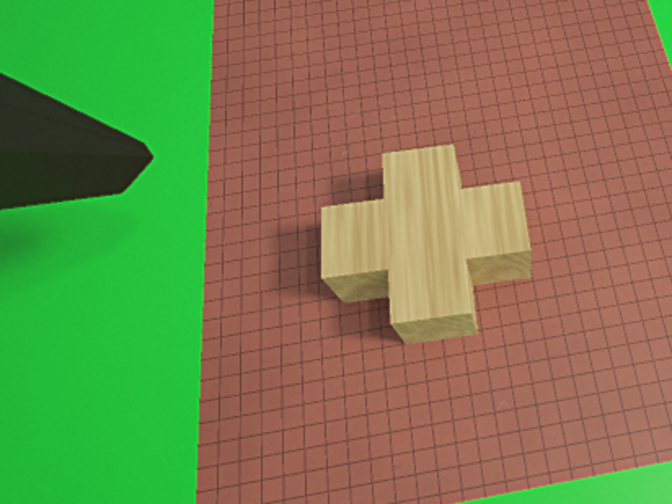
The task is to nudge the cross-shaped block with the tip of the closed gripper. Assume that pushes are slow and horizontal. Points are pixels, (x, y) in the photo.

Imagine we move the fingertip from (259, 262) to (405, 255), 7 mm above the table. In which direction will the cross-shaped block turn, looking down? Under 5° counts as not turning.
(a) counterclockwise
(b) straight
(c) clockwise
b
